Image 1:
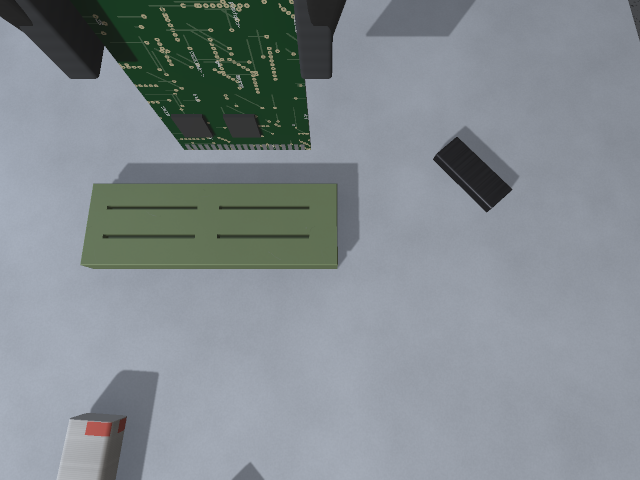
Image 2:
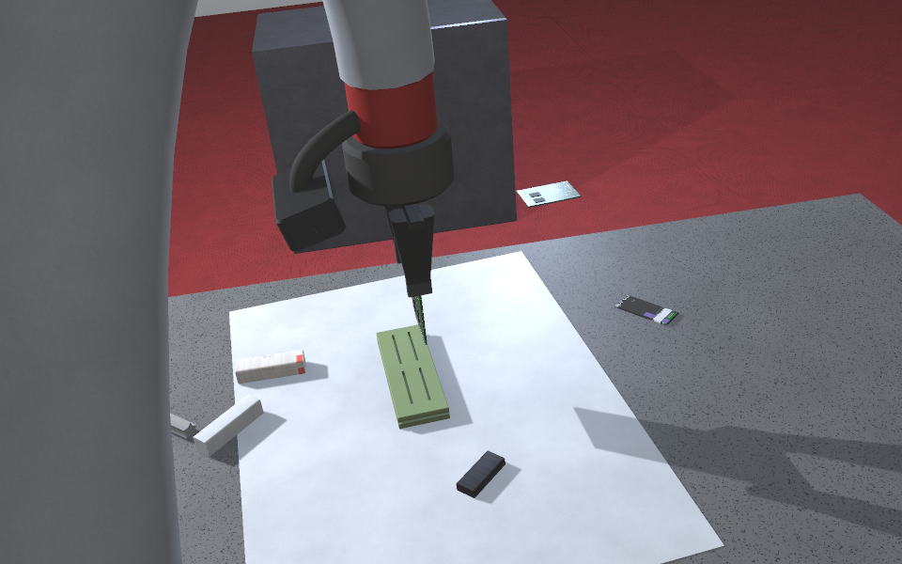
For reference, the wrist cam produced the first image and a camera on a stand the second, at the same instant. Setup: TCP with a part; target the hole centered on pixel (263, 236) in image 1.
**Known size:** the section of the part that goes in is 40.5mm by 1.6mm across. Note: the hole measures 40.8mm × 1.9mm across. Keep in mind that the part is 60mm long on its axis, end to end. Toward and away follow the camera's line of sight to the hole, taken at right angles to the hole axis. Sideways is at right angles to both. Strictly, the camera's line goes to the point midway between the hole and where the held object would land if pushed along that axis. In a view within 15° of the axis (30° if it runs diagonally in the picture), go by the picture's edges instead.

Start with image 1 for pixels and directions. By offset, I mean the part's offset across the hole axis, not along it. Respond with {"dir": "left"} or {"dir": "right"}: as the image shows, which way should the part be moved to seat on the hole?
{"dir": "left"}
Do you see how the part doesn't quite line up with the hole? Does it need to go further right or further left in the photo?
It needs to go further left.
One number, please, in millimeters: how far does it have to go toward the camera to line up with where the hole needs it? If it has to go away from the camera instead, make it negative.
+12.3 mm
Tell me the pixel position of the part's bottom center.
(247, 148)
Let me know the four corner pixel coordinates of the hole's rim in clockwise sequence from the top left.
(217, 234), (309, 234), (309, 238), (216, 238)
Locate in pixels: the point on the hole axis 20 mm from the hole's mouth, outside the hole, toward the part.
(254, 223)
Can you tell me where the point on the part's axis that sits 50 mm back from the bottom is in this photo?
(196, 27)
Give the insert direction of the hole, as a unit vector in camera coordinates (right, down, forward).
[0.00, 0.25, 0.97]
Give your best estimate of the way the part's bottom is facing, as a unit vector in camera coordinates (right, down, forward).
[0.00, 0.25, 0.97]
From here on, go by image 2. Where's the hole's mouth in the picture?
(407, 387)
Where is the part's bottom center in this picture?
(420, 329)
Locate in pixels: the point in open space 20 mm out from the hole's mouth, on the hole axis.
(404, 366)
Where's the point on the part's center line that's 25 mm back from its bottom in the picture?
(417, 300)
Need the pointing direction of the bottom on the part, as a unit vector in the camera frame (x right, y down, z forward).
[0.08, 0.85, 0.52]
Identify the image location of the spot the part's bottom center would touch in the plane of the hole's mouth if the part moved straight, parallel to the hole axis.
(428, 385)
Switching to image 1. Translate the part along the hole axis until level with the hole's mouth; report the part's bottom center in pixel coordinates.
(271, 203)
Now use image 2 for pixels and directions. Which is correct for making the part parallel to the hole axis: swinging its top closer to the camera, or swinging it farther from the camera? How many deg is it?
0°
